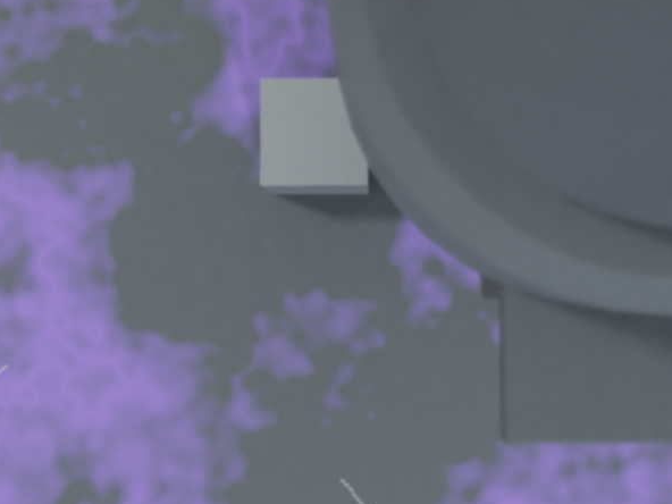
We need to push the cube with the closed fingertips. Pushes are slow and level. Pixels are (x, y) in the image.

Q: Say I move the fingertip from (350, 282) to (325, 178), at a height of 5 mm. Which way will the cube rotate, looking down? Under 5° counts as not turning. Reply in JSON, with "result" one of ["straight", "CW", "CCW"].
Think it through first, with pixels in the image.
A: In the image, it goes mostly up.
The center of mass is at (317, 139).
The push's line passes through the center of mass.
Pushing up, through the center of mass, slides it with almost no turn.
Answer: {"result": "straight"}
